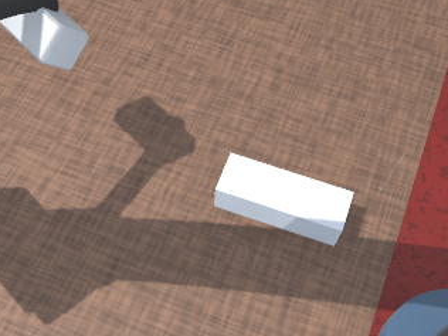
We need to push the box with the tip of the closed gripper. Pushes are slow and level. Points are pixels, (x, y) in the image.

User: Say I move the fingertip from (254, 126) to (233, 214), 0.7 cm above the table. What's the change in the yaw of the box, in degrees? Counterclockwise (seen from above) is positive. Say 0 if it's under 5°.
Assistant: 47
